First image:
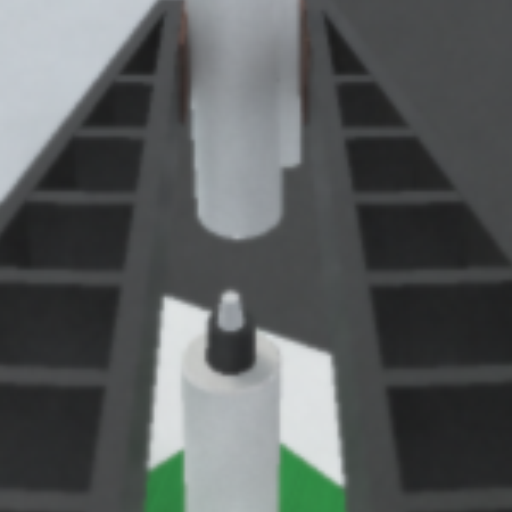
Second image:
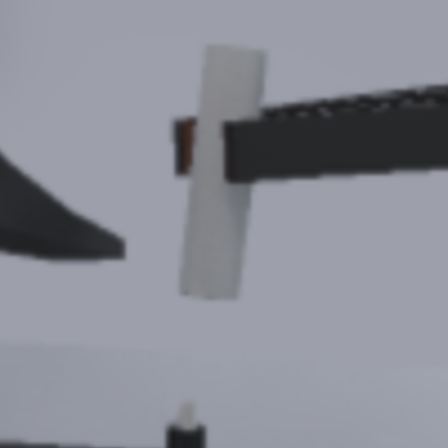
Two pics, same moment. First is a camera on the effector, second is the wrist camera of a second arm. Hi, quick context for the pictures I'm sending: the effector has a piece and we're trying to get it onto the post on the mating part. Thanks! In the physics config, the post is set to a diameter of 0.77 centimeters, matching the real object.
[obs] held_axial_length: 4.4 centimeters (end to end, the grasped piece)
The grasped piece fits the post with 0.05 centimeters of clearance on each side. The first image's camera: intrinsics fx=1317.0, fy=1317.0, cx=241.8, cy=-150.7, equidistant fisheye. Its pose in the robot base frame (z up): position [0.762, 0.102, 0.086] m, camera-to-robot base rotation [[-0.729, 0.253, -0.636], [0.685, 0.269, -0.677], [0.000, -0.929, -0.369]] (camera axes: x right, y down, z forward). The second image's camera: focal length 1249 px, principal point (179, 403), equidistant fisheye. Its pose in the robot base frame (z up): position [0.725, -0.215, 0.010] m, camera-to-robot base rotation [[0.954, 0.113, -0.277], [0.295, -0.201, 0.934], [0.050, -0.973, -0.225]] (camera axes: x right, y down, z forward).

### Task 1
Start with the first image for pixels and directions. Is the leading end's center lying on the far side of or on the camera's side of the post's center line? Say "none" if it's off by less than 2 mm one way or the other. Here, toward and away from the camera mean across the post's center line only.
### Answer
camera's side

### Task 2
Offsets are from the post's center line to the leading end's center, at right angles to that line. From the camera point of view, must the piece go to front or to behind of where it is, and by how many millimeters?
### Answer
To behind, 4.0 mm

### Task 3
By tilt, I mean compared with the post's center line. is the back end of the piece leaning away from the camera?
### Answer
no

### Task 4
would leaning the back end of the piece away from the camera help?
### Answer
yes

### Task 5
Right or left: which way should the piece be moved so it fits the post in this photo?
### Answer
left

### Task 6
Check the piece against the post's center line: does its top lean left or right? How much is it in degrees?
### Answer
left, 1°

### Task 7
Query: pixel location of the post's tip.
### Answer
(230, 297)

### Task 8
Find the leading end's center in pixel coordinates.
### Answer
(240, 212)

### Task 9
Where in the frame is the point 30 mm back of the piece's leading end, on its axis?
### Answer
(233, 23)

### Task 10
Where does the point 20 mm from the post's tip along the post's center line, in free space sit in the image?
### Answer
(229, 186)

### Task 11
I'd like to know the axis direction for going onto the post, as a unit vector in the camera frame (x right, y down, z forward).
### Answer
[0.00, 0.93, 0.37]

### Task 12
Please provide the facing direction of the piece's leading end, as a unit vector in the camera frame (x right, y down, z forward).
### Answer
[0.03, 0.91, 0.42]

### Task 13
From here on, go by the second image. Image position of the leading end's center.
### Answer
(208, 295)

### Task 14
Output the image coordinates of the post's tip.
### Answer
(187, 400)

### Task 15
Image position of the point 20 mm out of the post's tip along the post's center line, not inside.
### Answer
(193, 289)

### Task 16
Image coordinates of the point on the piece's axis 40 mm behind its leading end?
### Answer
(234, 72)

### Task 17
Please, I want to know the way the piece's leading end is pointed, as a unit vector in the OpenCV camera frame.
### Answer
[-0.11, 0.97, 0.22]

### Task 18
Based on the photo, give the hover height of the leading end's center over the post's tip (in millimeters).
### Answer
18.6 mm

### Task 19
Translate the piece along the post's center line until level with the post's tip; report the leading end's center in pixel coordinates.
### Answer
(202, 397)

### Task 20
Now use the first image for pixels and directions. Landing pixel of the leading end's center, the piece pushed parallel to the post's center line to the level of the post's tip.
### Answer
(240, 315)
